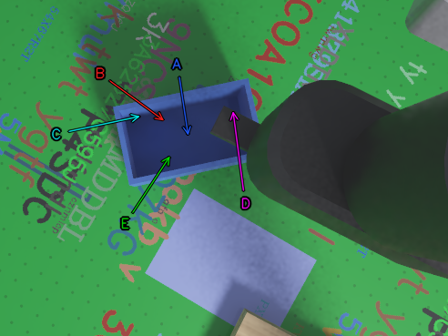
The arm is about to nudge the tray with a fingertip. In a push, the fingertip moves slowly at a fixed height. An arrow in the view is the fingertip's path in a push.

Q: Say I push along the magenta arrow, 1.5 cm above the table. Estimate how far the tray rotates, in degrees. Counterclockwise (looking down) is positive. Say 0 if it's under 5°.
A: 42
